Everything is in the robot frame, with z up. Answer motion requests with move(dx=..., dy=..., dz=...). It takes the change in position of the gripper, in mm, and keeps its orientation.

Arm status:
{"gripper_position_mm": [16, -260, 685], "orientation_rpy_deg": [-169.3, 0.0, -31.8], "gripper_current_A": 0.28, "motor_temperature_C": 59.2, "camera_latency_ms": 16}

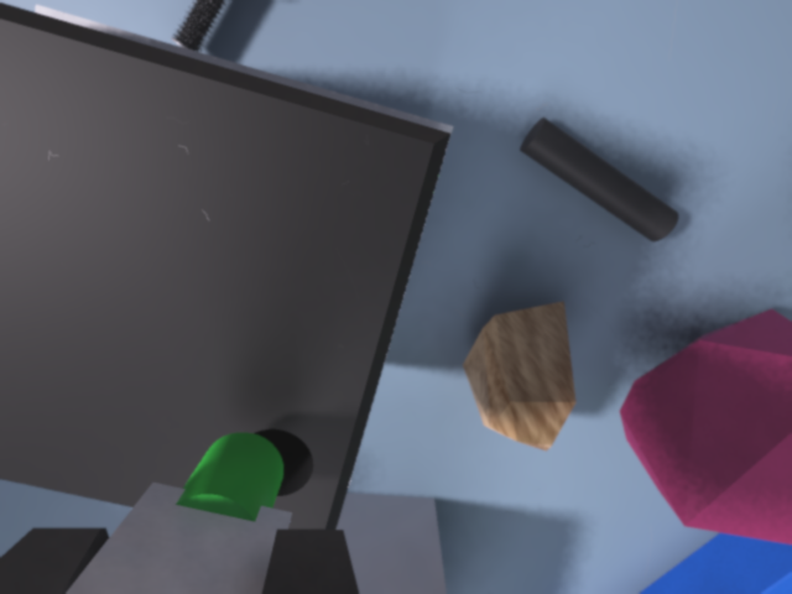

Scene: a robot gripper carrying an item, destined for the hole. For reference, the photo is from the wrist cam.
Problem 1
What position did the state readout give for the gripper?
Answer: [16, -260, 685]
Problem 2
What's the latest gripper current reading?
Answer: 0.28 A
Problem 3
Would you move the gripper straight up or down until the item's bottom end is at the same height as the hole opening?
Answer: move(dx=0, dy=0, dz=-6)
